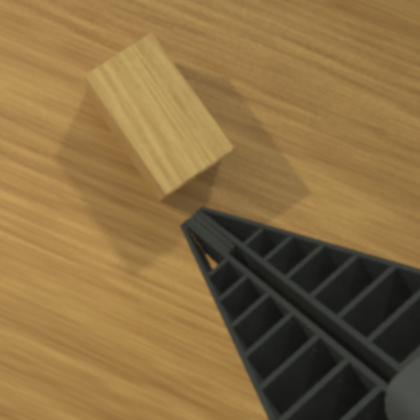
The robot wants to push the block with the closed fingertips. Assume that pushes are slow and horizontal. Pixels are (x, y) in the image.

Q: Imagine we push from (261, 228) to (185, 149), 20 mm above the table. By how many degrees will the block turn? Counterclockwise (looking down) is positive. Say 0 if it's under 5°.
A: 0
